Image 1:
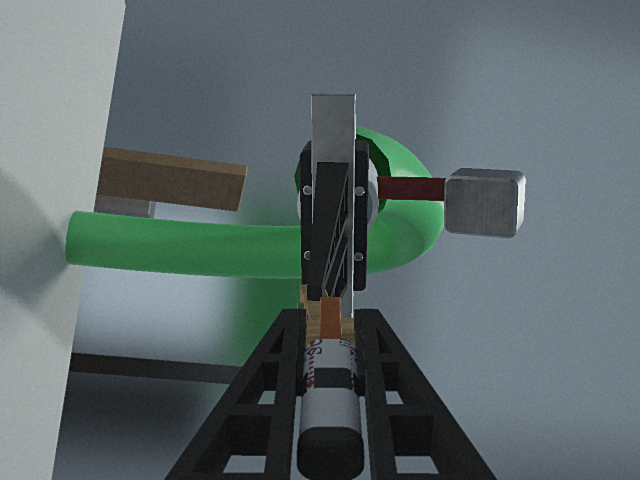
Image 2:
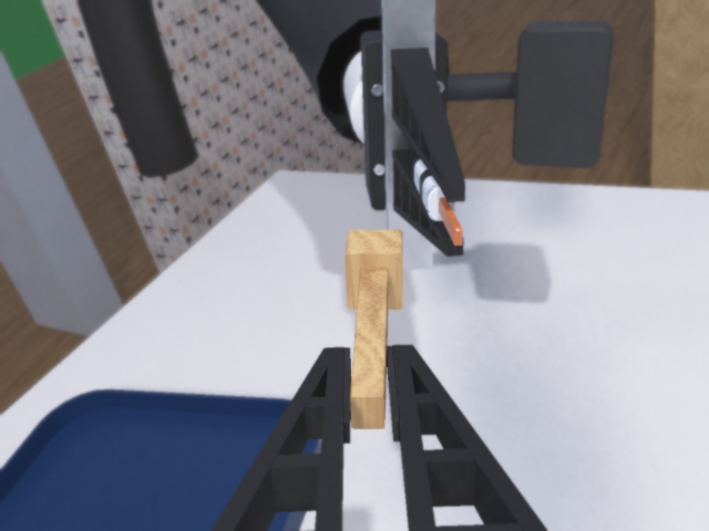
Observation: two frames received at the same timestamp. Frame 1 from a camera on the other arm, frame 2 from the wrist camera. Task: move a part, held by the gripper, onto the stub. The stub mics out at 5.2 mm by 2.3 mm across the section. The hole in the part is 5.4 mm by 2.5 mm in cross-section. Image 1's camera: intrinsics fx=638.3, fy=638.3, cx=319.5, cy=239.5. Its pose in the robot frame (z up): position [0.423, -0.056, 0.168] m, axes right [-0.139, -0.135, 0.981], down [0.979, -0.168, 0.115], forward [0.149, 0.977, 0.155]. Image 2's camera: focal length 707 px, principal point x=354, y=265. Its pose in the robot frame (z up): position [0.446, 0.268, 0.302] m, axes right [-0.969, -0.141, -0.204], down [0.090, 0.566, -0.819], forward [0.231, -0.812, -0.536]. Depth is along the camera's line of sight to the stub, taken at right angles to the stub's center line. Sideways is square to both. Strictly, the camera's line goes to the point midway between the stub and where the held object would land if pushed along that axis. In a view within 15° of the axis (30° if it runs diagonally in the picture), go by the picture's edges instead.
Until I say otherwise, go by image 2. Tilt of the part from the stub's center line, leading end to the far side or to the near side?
near side

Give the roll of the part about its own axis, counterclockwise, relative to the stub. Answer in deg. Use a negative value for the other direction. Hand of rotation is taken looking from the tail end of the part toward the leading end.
0

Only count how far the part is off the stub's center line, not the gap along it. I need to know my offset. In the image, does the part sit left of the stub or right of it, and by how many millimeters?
Left of it, 22.5 mm

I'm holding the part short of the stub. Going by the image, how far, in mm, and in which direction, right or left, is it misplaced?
22.5 mm, left

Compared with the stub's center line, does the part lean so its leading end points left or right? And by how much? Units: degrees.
right, 9 degrees

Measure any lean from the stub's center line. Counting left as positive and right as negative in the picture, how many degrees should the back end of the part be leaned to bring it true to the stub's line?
-9°

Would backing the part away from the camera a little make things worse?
No

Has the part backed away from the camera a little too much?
No
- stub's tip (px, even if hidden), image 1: x=330, y=300
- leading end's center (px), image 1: x=334, y=356
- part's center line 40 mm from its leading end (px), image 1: x=316, y=306
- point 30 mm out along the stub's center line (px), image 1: x=330, y=253
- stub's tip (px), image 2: x=458, y=237
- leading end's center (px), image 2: x=375, y=257
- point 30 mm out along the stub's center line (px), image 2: x=484, y=288
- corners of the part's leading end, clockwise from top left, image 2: x=347, y=229, x=402, y=229, x=402, y=283, x=350, y=283
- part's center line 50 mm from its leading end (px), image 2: x=368, y=394
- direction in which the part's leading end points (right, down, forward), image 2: [0.05, -0.56, 0.83]
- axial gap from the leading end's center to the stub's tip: 11.1 mm
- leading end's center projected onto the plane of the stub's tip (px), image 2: x=371, y=240
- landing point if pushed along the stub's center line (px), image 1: x=334, y=378
